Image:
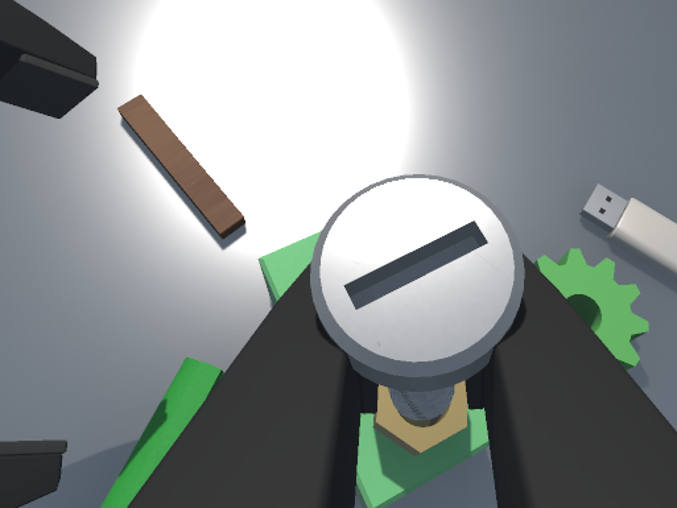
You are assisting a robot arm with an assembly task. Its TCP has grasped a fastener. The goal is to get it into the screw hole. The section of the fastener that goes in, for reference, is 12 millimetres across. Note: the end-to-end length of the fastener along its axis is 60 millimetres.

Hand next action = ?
Tilt the fastener's tail end 7 deg to the right and 4 deg toward the bottom of the picture, pivoting on its bottom. Shift the fastener 4.0 mm to the right and 2.7 mm toward the top of the picture. Then slide it straight in.
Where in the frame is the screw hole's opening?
(422, 396)
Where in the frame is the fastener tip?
(421, 387)
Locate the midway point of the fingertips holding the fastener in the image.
(418, 291)
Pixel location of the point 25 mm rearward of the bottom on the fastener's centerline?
(420, 351)
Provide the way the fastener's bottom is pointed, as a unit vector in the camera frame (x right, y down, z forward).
[0.00, 0.50, 0.87]
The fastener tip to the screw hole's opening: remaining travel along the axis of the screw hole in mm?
Hard to tell from nearly end-on: probably 18 to 36 mm. A look from the side would settle it.
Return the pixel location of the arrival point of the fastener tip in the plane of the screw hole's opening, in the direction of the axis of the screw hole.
(404, 409)
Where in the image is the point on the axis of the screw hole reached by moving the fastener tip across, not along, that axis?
(443, 372)
